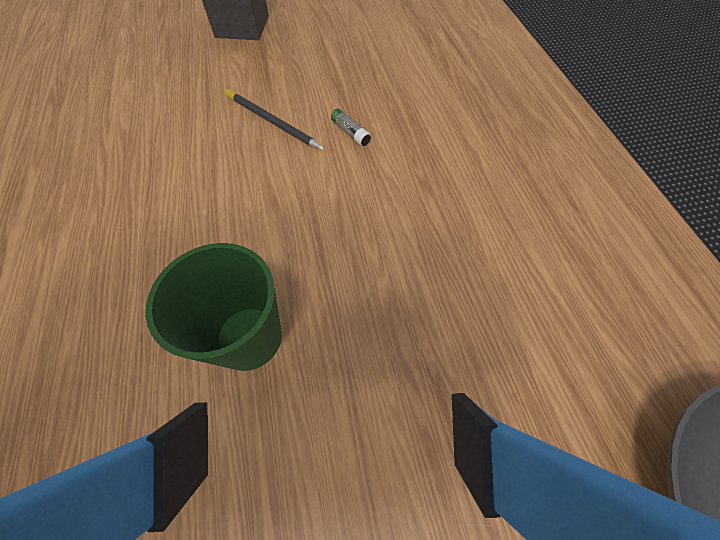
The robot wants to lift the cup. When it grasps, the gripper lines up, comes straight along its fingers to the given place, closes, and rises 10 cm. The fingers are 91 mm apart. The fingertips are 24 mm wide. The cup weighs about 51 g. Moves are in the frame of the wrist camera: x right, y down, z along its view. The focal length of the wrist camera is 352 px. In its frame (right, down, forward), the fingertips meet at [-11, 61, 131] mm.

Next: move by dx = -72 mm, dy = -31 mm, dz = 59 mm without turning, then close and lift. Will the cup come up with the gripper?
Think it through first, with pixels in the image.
Open fingertips: [121, 328] and [290, 323]
Their height above the table: 78 mm
Way in: clear.
The fingers overlap it by 5 mm from their tips.
They meet a corner or a slope.
That's too steep for friction to hold.
Answer: No

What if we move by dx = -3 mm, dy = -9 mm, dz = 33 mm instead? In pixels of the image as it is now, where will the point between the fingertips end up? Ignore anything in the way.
[331, 381]

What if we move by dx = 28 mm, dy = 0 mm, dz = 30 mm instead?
[398, 403]

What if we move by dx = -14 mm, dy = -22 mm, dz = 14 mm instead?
[300, 364]

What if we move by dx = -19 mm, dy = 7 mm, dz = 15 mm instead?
[288, 434]

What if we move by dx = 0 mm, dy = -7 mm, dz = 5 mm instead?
[332, 408]

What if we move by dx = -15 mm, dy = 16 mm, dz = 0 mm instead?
[292, 475]

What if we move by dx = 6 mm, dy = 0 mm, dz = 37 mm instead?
[350, 398]

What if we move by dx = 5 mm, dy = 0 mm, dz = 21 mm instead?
[345, 411]
